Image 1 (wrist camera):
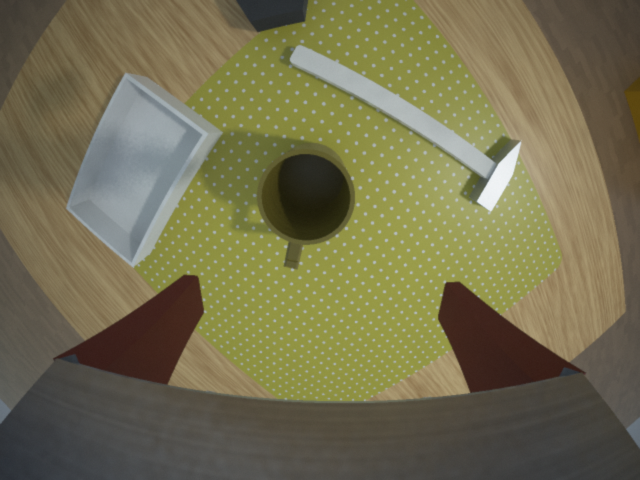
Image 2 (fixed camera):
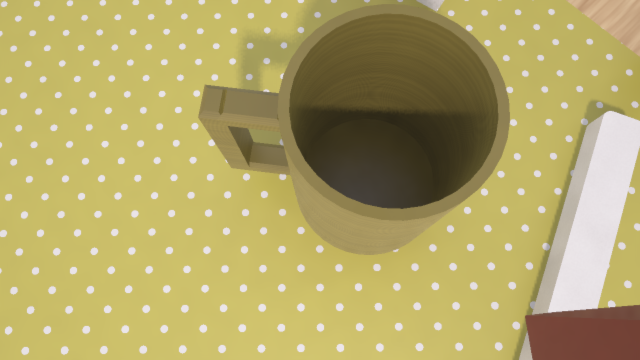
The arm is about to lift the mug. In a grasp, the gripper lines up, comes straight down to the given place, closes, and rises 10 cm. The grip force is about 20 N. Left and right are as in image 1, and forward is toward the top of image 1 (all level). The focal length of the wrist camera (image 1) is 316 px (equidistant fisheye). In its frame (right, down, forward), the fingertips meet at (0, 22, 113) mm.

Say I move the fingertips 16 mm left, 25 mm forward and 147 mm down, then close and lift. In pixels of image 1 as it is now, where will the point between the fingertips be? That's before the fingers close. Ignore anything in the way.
(302, 172)

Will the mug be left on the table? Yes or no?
No

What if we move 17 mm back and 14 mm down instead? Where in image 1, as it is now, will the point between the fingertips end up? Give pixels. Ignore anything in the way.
(321, 317)

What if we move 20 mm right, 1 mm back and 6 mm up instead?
(377, 310)

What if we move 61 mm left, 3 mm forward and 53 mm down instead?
(208, 240)

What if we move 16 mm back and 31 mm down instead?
(322, 295)

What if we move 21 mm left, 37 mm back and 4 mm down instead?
(272, 364)

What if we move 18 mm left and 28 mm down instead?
(282, 266)

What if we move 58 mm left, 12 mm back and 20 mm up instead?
(157, 349)

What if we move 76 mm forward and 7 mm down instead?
(321, 79)
